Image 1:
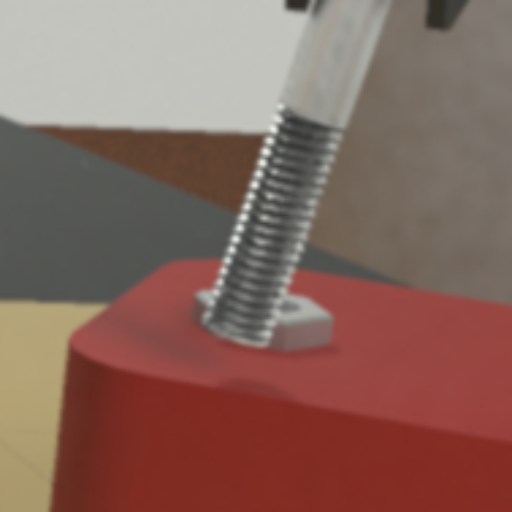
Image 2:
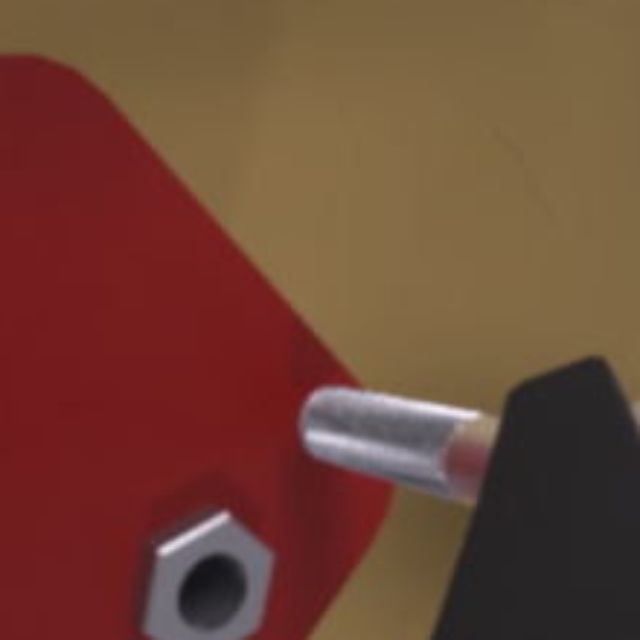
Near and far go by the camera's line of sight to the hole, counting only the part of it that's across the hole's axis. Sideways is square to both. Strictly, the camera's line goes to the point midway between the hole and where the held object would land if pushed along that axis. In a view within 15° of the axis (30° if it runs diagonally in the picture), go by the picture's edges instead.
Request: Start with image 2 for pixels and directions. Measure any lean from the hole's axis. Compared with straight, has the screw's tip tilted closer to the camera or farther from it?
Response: Farther from the camera.
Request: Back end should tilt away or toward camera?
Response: away
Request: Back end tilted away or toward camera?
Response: toward
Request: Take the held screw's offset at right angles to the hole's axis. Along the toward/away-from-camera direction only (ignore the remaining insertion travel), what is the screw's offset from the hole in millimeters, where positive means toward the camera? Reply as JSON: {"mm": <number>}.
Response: {"mm": -4.0}
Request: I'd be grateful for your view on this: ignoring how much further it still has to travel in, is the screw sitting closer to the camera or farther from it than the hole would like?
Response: farther
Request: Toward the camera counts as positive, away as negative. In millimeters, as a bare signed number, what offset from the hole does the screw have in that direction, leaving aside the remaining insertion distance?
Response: -4.0
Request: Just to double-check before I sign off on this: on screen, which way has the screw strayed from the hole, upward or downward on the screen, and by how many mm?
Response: Upward, 21.3 mm
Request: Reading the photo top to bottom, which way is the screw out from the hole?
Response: Toward the top
